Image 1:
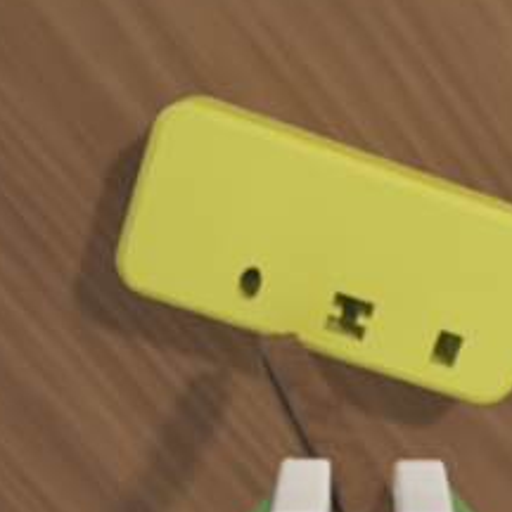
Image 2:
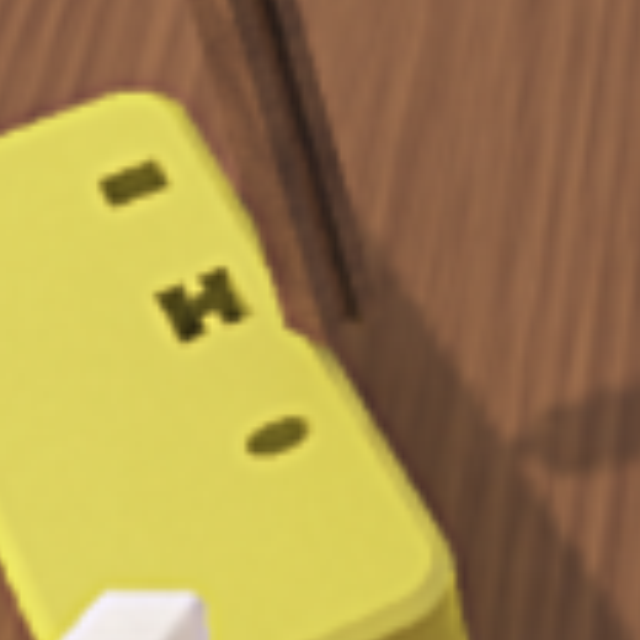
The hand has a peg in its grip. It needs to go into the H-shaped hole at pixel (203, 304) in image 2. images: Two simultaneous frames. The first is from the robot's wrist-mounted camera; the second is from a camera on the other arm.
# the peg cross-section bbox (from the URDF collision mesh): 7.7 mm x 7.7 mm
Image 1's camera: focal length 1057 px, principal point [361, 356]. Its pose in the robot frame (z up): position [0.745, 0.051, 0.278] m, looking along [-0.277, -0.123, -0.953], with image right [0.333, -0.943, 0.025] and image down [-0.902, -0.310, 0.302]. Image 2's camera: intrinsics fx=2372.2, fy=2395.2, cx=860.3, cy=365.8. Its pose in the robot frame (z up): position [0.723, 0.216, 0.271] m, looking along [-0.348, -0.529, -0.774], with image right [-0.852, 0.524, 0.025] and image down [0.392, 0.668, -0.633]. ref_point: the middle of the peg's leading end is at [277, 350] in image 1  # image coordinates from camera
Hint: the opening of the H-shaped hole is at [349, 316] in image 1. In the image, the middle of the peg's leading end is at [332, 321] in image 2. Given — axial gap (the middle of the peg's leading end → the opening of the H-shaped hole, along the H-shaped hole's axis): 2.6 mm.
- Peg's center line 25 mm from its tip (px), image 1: [306, 403]
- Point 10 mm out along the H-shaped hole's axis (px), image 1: [349, 330]
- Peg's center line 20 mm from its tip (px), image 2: [289, 167]
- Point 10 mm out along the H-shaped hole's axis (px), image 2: [186, 245]
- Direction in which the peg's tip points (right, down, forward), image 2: [0.10, 0.81, 0.58]
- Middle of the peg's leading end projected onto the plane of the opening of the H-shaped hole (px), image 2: [335, 336]
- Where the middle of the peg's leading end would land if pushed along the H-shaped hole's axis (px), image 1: [278, 346]
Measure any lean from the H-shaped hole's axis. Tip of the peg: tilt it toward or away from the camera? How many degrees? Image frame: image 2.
Away, 17°
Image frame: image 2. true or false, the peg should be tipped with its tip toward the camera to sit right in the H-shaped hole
false
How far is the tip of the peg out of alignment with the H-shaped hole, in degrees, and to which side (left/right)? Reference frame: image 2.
2 degrees, right
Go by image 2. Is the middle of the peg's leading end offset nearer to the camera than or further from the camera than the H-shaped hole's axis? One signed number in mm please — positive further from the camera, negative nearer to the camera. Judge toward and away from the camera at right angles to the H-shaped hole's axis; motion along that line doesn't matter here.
-9.4
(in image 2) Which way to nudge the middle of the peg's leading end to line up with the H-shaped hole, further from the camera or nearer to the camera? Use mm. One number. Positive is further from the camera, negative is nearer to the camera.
9.4
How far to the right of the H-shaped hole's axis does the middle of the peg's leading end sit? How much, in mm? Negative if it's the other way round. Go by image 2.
13.3
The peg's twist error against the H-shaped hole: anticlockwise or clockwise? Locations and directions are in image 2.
The twist error is anticlockwise.
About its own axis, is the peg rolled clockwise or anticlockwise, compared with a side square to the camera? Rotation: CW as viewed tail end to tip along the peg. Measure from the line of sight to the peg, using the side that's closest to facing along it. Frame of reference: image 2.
Anticlockwise
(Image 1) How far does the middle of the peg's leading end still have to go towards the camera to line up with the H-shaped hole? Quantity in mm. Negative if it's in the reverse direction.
7.5
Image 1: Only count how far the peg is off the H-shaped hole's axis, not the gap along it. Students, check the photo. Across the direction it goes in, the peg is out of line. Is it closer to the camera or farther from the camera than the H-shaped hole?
Farther
